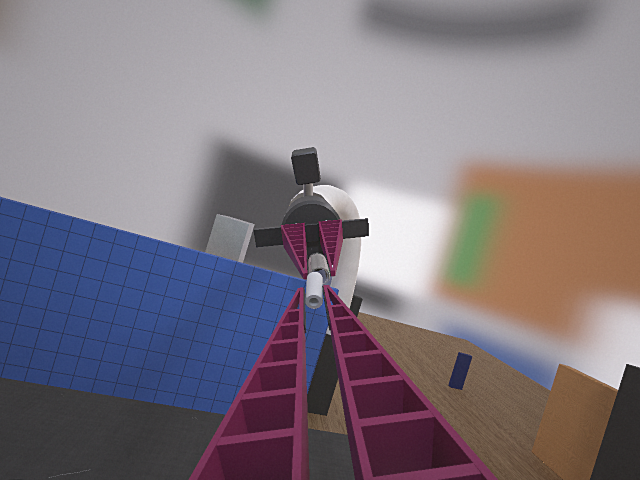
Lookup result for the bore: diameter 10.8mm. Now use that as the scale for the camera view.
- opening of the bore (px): (319, 276)
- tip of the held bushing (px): (314, 278)
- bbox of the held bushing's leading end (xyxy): [307, 271, 322, 284]
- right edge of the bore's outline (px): (327, 275)
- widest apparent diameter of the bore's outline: 16 px
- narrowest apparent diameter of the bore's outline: 15 px
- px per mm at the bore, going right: 1.5
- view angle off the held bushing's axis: 32.3°
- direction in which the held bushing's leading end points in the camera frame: [0.00, -0.40, 0.92]
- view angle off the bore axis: 24.4°
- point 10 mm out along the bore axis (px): (320, 283)
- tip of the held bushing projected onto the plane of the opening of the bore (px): (314, 274)
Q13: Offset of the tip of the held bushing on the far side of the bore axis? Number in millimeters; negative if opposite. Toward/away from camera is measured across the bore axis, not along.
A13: -2
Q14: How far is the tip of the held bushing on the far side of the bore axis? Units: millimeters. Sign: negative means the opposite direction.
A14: -2
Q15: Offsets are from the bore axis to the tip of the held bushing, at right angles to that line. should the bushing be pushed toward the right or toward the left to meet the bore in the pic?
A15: toward the right
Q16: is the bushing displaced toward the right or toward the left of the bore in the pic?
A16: toward the left
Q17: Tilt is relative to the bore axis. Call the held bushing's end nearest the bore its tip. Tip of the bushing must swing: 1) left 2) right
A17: 1
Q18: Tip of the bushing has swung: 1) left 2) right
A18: 2
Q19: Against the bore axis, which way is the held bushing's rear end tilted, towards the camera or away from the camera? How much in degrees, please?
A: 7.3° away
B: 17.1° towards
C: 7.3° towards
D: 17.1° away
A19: A
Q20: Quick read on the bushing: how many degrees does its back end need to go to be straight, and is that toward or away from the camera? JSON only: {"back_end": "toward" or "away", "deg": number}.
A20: {"back_end": "toward", "deg": 7.3}
